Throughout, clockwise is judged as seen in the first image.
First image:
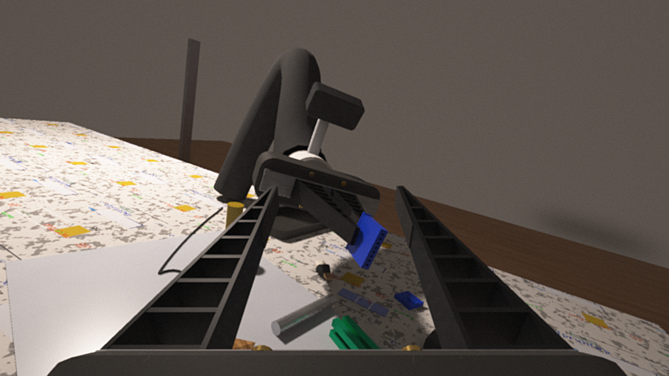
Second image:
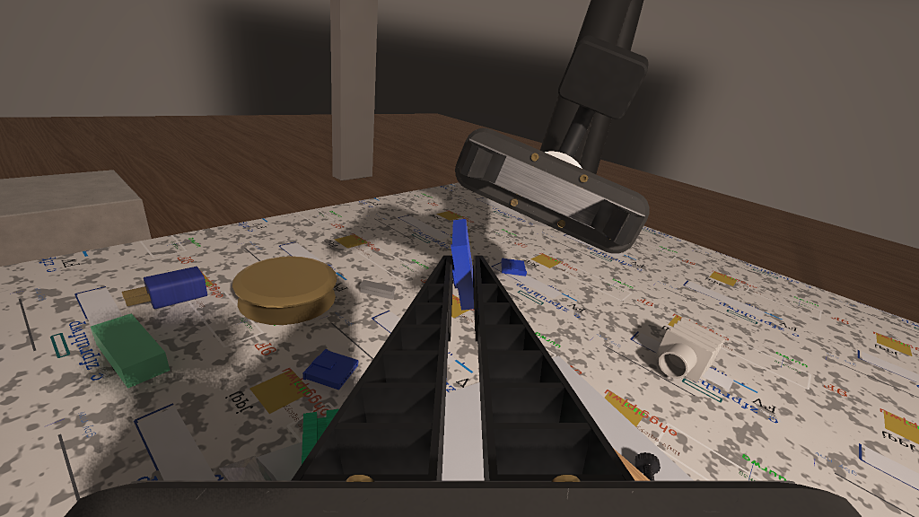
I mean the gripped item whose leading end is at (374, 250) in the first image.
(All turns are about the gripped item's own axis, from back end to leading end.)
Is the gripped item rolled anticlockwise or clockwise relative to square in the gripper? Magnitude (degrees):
8 degrees clockwise
